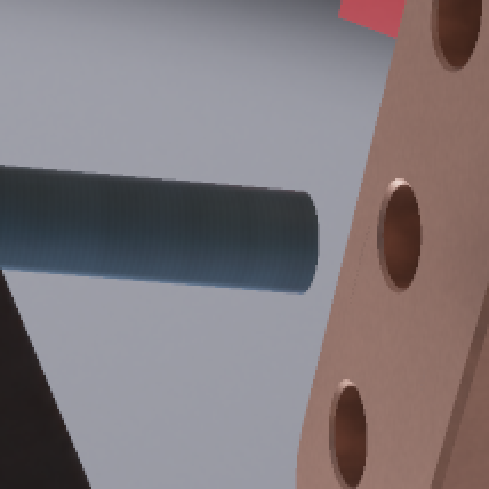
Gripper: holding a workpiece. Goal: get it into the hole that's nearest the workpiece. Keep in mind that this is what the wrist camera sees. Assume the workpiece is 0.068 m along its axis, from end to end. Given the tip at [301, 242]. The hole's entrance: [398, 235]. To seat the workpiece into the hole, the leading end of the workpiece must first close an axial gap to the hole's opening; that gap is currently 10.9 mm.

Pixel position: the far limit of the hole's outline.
[378, 234]
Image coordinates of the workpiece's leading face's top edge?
[303, 191]
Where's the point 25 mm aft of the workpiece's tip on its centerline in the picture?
[37, 220]
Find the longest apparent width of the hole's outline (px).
105 px
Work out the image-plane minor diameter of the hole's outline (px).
40 px
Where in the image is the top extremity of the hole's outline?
[399, 183]
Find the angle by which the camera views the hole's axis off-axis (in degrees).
68.0°
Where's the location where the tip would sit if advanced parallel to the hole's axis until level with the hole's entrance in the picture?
[415, 251]
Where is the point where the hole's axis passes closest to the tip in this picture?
[287, 226]
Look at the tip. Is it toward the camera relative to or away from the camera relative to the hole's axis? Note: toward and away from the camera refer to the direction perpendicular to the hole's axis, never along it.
Toward
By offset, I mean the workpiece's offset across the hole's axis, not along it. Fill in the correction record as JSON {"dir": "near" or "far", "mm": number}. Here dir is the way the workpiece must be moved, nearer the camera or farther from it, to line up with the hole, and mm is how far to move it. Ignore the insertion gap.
{"dir": "far", "mm": 4.2}
